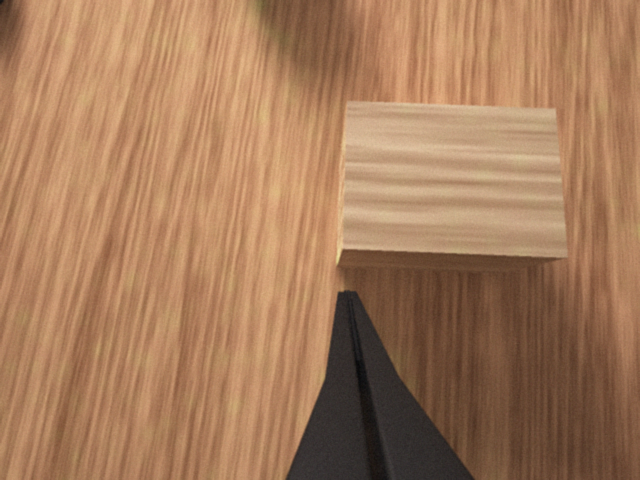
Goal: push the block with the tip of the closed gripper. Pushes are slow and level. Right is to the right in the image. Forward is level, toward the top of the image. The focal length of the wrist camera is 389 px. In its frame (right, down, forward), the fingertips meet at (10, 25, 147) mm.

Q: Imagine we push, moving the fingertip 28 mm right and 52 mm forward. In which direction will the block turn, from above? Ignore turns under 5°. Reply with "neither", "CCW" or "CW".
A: CW
